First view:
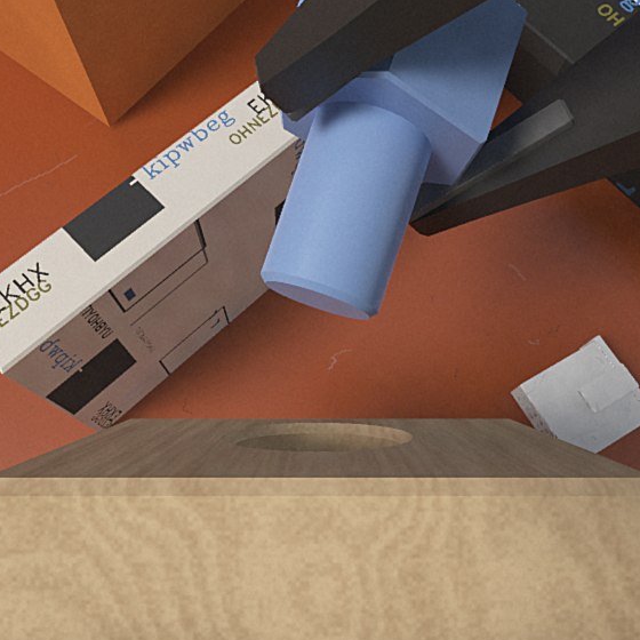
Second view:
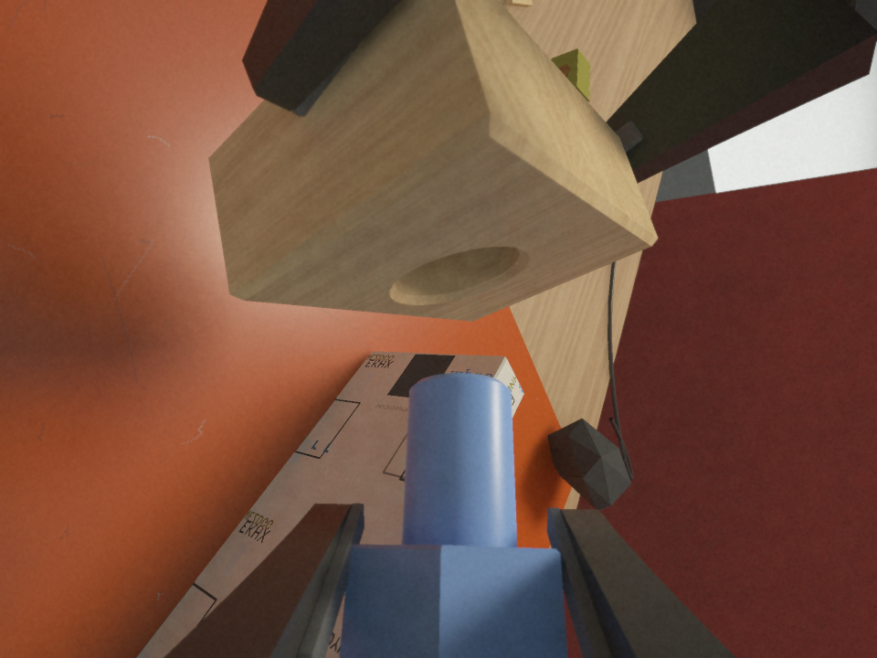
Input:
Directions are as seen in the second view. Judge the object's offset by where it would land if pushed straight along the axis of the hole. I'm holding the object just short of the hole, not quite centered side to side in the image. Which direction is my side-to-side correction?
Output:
Rightward.
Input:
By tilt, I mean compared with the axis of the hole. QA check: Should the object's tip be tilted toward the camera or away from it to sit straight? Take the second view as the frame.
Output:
The tip should be tilted 13° toward the camera.
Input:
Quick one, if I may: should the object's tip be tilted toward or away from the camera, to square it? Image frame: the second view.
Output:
Toward
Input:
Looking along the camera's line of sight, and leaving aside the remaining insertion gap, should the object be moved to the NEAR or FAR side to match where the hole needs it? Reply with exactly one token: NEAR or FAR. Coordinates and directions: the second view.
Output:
NEAR
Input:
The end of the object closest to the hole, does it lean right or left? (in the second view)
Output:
It leans right.
